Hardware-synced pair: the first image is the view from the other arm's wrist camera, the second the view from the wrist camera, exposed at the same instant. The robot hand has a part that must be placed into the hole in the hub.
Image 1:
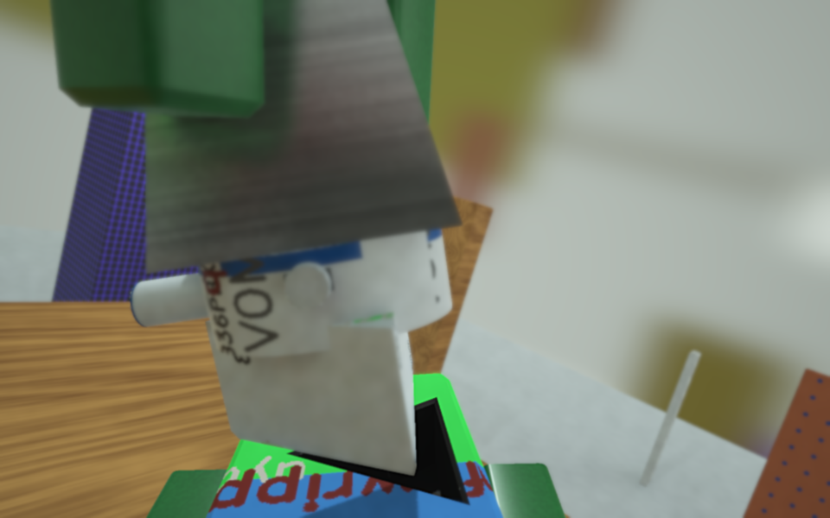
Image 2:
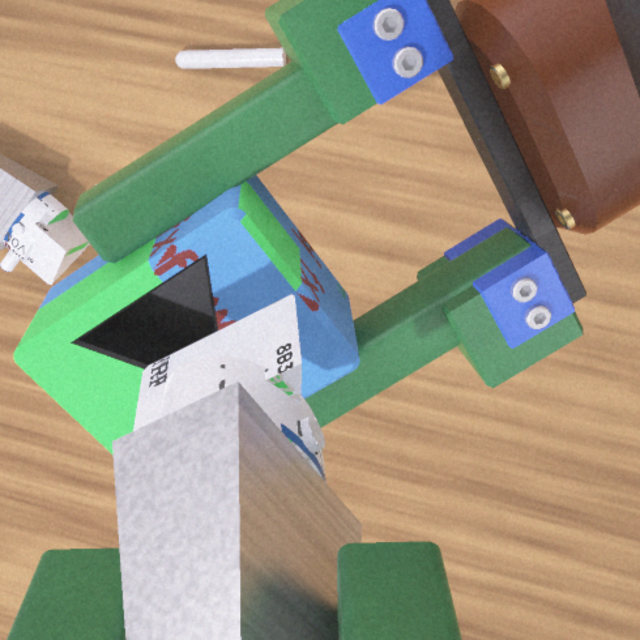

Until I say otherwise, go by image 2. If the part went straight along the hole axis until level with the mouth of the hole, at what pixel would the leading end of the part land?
[247, 322]
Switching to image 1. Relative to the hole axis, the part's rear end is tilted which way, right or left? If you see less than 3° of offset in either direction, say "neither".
left
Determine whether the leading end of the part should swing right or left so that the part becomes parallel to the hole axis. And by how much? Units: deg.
left, 7°
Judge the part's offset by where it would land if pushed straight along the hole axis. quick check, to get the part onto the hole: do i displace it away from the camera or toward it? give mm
away from the camera, 14.5 mm
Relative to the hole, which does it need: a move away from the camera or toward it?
away
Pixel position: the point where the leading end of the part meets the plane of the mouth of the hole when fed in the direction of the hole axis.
[358, 502]
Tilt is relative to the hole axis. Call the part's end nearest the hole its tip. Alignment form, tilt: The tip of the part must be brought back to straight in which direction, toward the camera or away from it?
The tip must be brought back 2° away from the camera.
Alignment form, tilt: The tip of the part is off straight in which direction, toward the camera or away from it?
The tip is off straight by 2° toward the camera.
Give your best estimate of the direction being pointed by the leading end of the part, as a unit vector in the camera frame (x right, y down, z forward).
[0.15, 0.97, 0.18]
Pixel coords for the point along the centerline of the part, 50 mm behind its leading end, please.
[288, 72]
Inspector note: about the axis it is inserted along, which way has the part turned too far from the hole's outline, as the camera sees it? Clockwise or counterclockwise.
clockwise
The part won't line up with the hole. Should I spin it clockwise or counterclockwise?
Spin it 5° counterclockwise.
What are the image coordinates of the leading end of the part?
[354, 421]
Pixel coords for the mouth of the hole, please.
[396, 445]
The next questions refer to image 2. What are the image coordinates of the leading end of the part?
[244, 361]
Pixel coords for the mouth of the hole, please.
[168, 334]
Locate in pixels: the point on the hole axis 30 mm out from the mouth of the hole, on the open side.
[144, 433]
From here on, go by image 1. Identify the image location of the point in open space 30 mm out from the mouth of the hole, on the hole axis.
[391, 288]
